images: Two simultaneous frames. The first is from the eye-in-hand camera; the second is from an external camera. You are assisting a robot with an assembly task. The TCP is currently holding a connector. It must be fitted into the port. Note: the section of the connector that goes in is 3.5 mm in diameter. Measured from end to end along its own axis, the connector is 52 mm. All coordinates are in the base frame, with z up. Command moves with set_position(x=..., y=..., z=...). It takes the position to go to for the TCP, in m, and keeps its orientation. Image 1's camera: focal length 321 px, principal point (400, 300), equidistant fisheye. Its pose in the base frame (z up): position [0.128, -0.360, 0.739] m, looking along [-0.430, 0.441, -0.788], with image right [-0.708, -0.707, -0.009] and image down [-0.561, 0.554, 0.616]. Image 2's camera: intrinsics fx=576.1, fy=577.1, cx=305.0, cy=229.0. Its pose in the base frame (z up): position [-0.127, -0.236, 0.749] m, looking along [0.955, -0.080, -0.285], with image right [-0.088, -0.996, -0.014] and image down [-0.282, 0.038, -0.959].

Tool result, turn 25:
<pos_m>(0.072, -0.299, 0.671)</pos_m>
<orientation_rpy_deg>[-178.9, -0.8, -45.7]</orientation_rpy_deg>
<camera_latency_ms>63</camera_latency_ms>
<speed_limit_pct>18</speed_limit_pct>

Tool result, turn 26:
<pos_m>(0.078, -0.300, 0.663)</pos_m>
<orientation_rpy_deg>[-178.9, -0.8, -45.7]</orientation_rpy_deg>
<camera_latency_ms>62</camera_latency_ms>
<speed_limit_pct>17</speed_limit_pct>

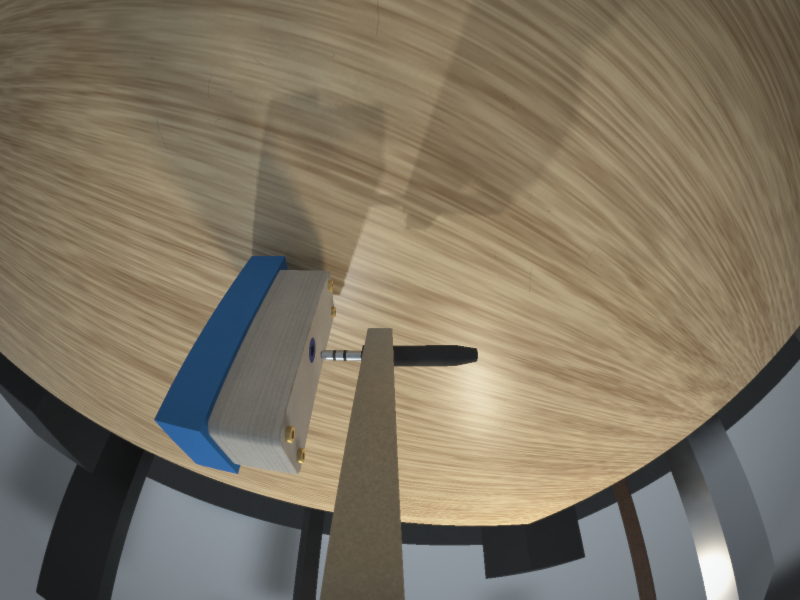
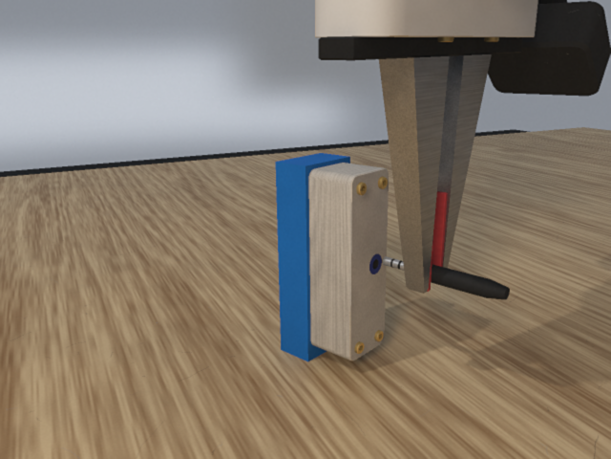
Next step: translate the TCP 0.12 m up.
set_position(x=0.078, y=-0.300, z=0.783)
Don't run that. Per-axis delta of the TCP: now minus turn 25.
(0.006, -0.001, -0.008)
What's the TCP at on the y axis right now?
-0.300
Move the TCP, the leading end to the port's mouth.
set_position(x=0.080, y=-0.297, z=0.661)
